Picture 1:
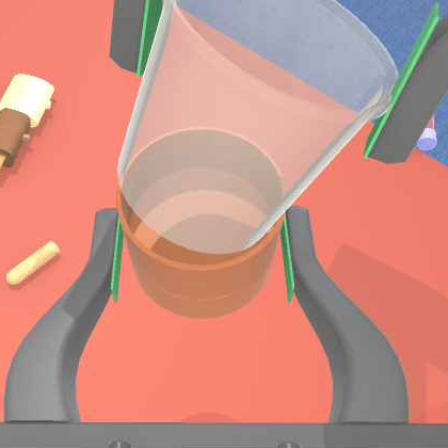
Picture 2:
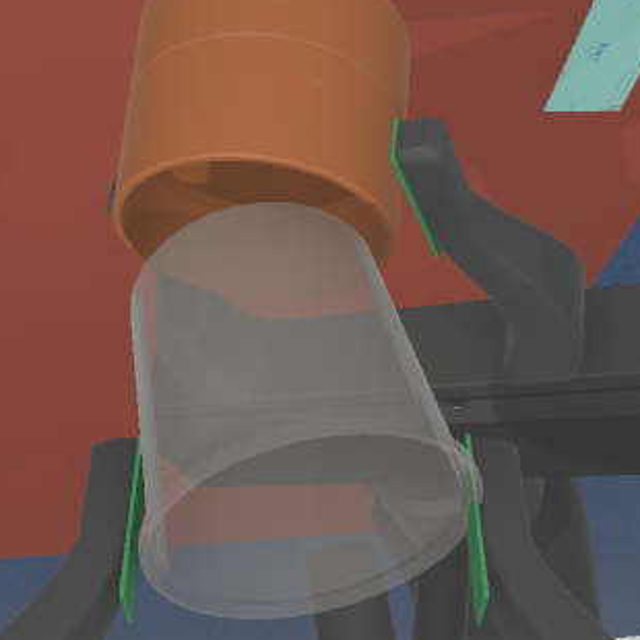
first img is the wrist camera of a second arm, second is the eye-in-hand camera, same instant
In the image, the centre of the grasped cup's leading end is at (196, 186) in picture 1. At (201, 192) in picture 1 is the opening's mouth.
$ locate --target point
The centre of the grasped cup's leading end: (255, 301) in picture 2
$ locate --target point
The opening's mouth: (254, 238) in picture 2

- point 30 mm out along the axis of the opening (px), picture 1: (200, 116)
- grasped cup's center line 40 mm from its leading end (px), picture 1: (272, 51)
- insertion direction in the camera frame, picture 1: [0.04, 0.48, 0.87]
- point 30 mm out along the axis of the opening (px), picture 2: (235, 412)
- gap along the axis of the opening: 9.0 mm
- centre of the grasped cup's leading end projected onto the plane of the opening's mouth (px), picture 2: (260, 252)
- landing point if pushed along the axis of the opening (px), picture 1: (197, 205)

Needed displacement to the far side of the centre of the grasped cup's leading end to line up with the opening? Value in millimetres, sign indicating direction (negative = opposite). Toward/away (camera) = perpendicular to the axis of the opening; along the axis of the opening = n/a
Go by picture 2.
-4.4

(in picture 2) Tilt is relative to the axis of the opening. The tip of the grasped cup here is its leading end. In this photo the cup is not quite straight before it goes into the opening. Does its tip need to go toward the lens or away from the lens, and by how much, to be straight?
Toward the lens, 20°

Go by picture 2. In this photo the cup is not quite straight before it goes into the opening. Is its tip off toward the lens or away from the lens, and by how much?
Away from the lens, 20°

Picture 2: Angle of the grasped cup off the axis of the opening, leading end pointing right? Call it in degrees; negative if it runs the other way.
-15

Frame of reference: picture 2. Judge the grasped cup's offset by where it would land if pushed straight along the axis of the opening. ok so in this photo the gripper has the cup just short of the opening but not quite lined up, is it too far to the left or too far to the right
too far to the right

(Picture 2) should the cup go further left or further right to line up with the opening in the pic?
further left

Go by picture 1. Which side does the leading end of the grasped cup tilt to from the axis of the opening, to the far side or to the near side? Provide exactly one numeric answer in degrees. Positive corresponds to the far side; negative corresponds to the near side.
-11
